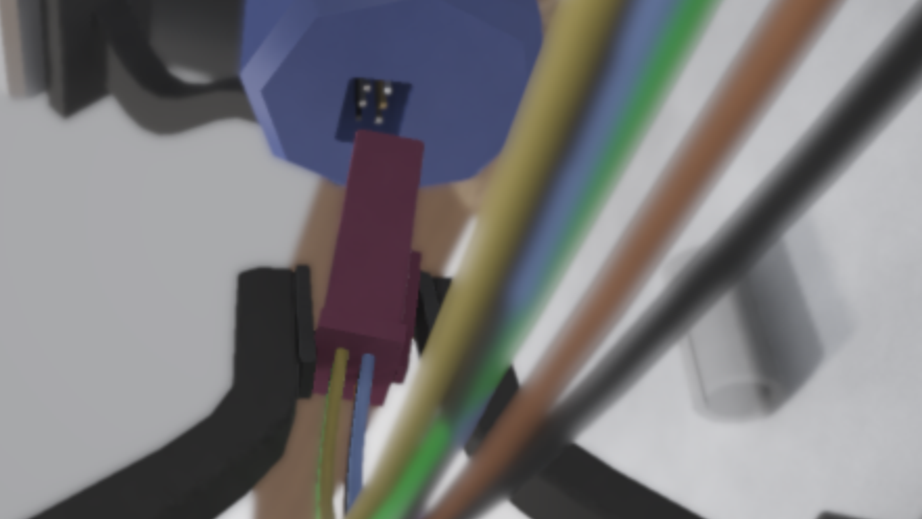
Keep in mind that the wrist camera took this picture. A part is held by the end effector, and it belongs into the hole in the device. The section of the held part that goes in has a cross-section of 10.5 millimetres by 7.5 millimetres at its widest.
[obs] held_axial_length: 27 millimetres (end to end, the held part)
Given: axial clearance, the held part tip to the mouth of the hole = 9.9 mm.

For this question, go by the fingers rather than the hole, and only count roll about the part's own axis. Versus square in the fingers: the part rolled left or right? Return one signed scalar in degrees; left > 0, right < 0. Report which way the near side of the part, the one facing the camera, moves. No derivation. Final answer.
0
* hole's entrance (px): [373, 113]
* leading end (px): [383, 165]

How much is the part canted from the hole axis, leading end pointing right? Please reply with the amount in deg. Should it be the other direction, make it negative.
9
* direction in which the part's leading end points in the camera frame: [0.19, -0.75, 0.64]
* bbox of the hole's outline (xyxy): [333, 76, 415, 147]
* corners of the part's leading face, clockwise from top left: [357, 126], [426, 139], [408, 202], [344, 190]
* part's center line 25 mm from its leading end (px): [354, 353]

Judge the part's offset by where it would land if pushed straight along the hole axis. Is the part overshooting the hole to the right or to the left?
right

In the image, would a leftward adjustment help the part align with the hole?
Yes
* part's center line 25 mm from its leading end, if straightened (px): [394, 358]

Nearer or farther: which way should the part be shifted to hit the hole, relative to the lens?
Farther

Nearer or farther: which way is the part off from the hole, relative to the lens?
Nearer
